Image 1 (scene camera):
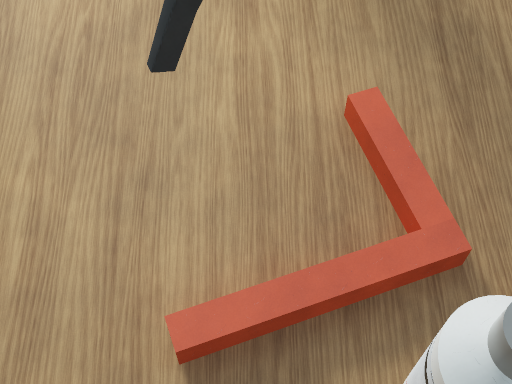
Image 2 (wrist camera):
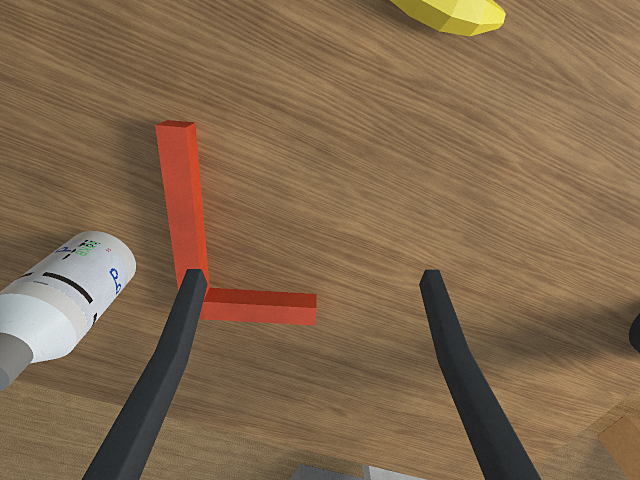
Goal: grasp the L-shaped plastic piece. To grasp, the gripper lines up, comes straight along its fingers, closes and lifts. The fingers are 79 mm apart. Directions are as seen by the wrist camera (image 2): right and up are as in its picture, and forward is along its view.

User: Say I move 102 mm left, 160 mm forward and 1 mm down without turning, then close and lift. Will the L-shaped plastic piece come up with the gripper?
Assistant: Yes

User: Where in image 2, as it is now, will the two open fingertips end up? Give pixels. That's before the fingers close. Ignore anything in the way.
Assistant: (146, 257) and (242, 257)

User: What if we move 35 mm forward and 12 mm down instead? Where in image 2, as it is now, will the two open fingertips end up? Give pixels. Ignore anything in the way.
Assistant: (230, 294) and (399, 294)

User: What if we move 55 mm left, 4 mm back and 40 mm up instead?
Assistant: (42, 164) and (268, 166)
